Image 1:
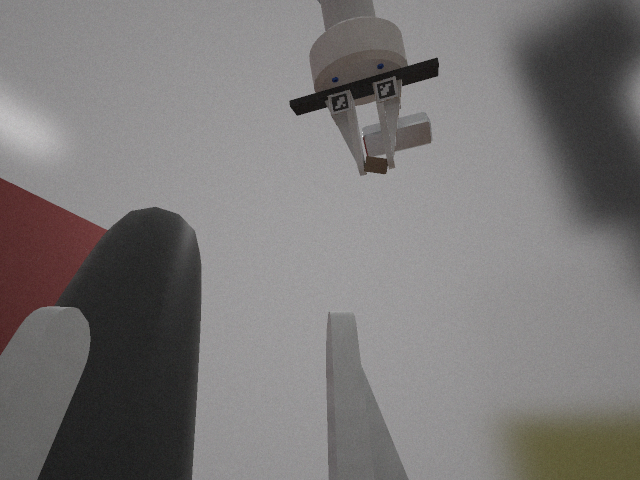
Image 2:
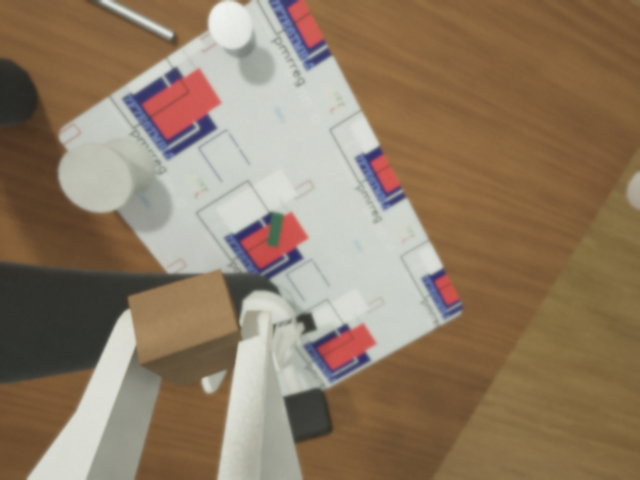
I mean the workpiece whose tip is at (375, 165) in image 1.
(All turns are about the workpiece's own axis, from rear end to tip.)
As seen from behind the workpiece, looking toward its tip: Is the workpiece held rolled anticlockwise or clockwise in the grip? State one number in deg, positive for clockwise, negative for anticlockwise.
-21
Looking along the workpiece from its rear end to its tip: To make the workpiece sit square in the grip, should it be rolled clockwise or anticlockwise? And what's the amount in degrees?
clockwise, 21 deg
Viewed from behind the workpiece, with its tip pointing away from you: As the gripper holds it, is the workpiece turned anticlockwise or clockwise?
anticlockwise
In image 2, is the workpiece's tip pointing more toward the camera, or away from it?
away
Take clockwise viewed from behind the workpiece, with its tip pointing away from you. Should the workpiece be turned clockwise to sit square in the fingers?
yes
